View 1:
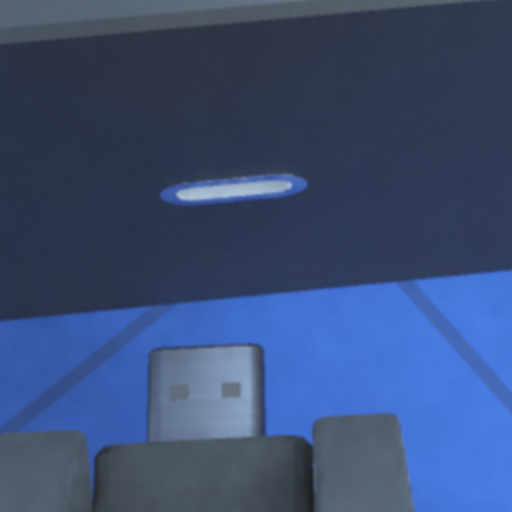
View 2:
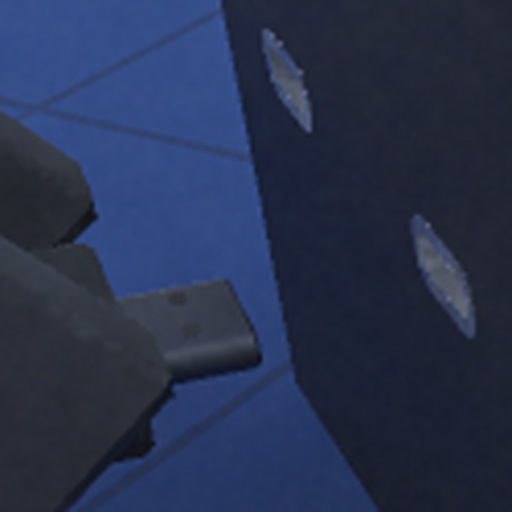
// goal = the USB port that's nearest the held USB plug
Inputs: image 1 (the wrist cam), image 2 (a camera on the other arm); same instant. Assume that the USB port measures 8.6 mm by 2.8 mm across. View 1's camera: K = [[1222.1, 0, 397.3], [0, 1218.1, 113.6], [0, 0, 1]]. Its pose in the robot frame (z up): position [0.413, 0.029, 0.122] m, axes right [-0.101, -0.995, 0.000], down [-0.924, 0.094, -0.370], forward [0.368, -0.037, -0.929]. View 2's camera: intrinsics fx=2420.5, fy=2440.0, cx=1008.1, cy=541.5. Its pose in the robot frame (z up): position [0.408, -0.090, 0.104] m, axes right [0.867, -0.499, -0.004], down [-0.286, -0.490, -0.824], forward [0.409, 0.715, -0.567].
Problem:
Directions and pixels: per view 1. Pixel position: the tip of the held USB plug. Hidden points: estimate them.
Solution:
(206,348)
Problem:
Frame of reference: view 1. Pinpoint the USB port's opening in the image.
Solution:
(234,189)
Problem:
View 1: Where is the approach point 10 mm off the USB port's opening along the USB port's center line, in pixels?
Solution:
(241,321)
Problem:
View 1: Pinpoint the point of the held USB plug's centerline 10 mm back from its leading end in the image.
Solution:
(206,491)
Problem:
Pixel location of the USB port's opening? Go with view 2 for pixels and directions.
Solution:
(443,274)
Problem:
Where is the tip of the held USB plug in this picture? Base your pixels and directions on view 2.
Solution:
(245,321)
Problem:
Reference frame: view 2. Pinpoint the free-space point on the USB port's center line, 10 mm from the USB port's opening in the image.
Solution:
(278,316)
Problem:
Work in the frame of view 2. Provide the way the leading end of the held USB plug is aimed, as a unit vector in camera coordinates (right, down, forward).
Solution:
[0.88, -0.23, 0.40]
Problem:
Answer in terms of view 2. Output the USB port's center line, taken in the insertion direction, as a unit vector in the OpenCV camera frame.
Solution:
[0.87, -0.29, 0.41]
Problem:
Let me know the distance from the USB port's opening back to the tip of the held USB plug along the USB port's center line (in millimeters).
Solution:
11.5 mm
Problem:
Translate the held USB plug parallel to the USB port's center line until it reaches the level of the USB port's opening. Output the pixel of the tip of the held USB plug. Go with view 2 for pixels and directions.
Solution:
(431,274)
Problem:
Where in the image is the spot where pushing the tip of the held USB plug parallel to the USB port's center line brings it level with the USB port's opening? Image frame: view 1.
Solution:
(200,198)
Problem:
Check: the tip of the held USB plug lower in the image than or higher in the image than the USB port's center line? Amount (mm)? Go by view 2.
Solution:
higher, 0.2 mm
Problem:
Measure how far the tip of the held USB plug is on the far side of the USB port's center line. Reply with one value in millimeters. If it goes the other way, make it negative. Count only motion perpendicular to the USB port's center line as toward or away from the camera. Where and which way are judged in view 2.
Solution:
3.0
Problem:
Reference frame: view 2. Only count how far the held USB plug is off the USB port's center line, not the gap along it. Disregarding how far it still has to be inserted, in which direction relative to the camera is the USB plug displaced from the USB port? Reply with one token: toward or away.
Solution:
away
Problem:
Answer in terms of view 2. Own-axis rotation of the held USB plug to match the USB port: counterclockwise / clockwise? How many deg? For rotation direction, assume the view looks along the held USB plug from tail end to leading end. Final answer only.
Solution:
counterclockwise, 4°
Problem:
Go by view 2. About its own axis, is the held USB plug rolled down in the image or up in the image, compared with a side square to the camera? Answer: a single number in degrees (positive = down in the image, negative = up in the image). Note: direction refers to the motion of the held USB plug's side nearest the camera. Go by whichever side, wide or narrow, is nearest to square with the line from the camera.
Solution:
31
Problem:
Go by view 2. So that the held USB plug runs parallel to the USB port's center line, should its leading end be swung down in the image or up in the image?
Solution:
up
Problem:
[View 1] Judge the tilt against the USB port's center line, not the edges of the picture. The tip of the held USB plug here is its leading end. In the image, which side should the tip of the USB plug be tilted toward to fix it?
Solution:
Left
